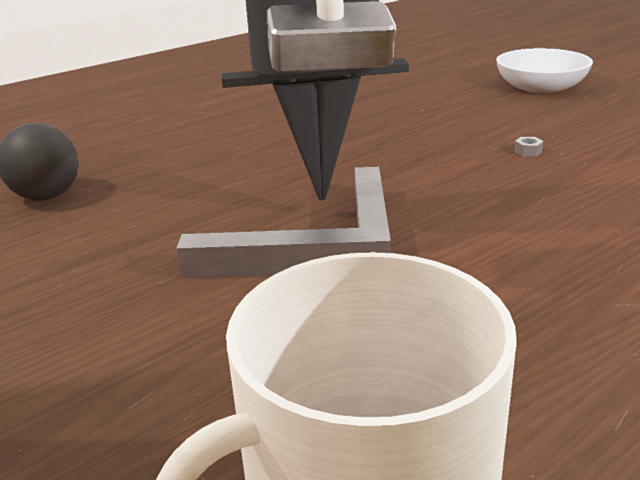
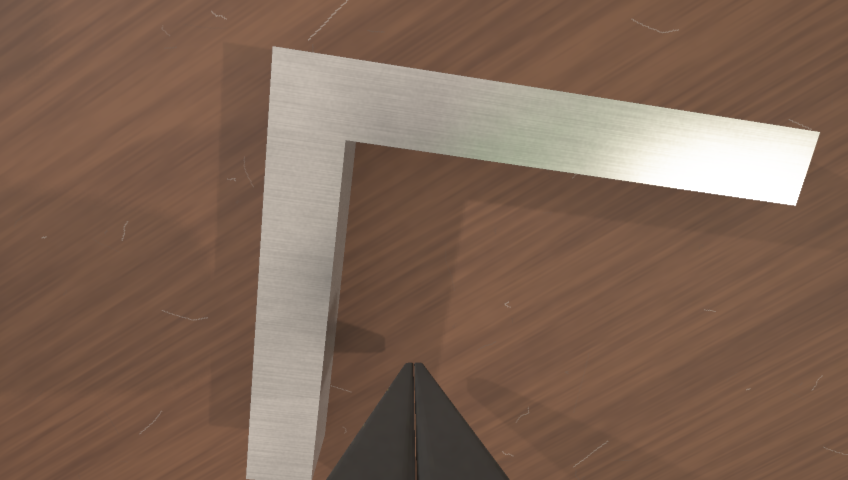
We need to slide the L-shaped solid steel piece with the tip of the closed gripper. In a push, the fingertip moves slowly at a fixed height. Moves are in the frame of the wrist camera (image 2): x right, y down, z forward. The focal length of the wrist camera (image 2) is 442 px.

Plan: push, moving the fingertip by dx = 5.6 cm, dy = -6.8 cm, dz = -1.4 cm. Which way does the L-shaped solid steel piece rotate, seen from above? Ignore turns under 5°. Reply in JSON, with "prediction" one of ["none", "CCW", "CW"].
{"prediction": "CCW"}

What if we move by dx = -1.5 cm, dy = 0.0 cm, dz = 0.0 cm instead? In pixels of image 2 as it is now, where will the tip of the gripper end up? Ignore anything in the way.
(362, 370)
